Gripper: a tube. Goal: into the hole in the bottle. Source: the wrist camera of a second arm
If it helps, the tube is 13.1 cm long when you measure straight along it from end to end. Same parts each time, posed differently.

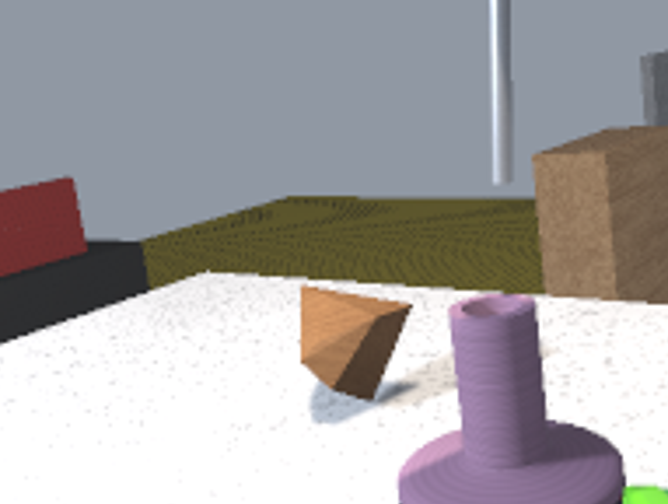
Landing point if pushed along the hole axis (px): (514, 306)

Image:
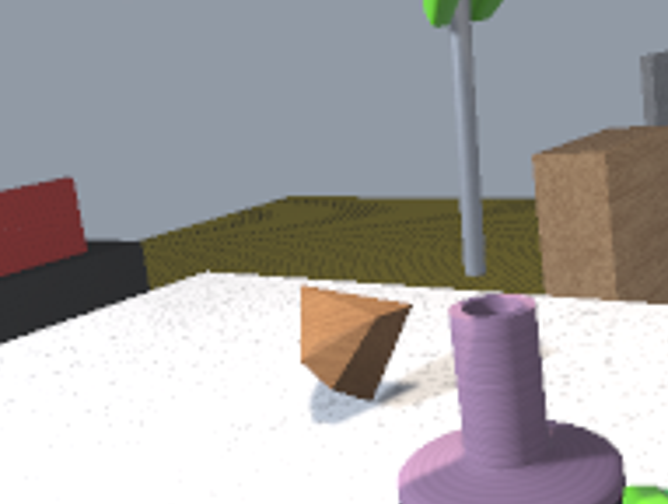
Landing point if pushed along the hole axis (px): (478, 305)

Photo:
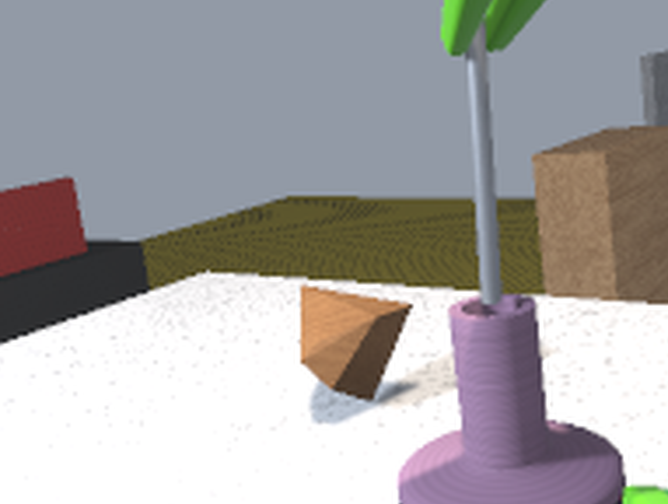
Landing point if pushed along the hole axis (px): (492, 306)

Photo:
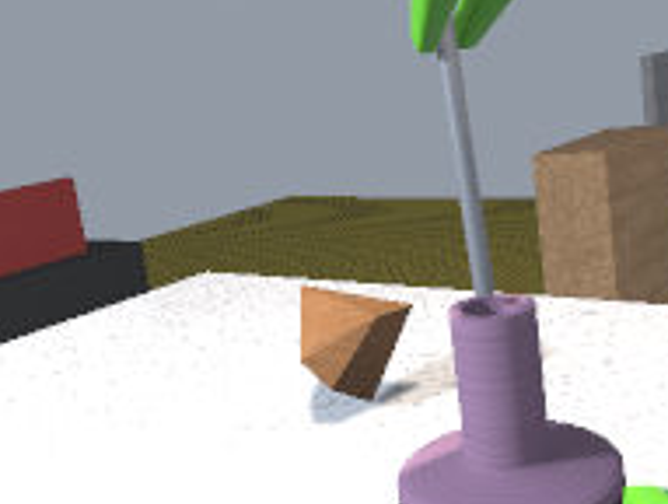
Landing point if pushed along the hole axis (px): (485, 302)

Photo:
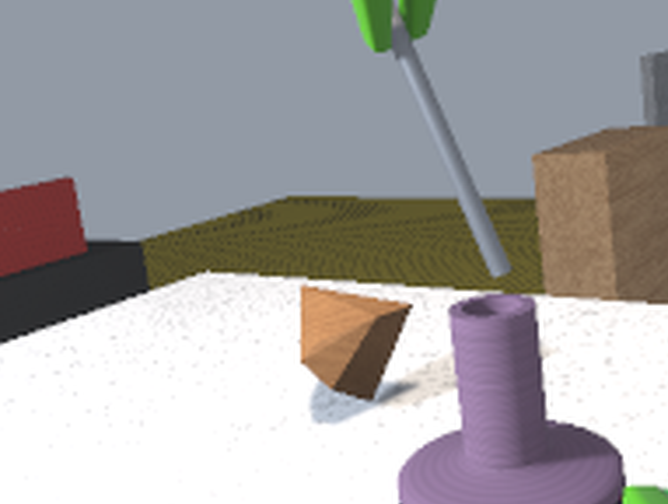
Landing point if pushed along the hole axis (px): (505, 305)
